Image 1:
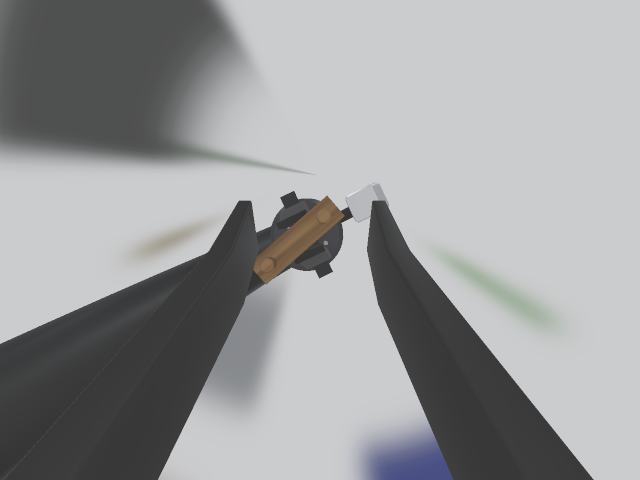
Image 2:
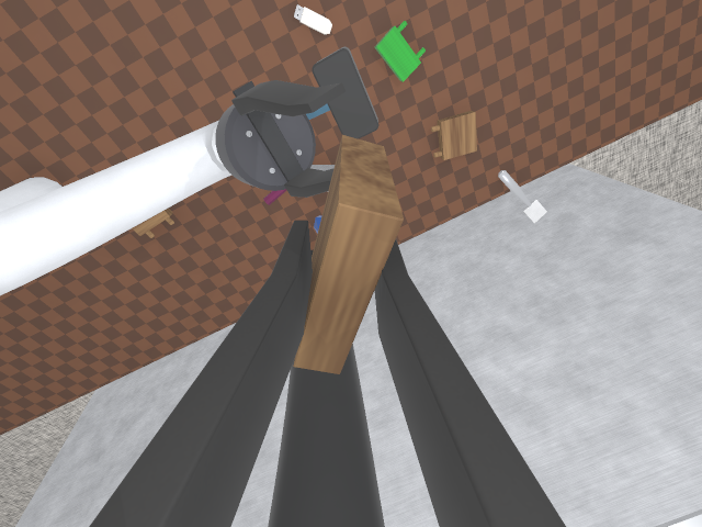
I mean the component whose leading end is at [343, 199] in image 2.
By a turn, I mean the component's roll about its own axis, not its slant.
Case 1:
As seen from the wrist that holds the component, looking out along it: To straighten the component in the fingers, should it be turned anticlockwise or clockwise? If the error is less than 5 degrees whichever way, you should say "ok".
anticlockwise
